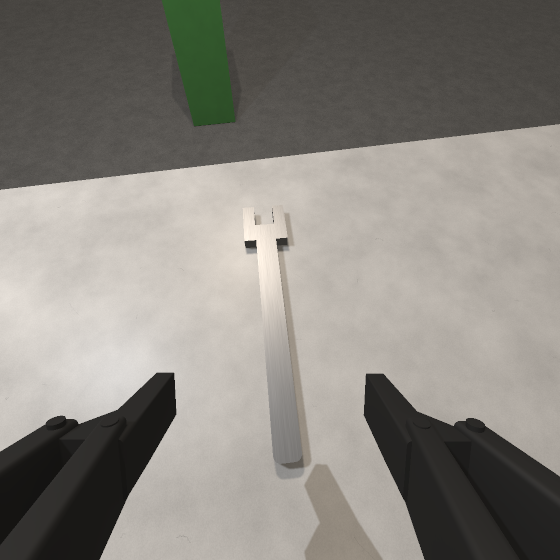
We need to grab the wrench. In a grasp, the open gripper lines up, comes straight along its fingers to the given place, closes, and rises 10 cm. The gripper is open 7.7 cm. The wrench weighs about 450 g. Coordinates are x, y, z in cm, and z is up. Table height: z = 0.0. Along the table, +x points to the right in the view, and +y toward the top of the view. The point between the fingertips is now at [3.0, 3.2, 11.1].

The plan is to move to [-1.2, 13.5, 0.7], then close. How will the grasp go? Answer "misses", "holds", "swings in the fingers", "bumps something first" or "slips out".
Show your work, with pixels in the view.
Open fingertips: [183, 292] and [270, 293]
Their height above the table: 0.7 cm
Way in: a finger hits the wrench at [271, 306].
Answer: bumps something first
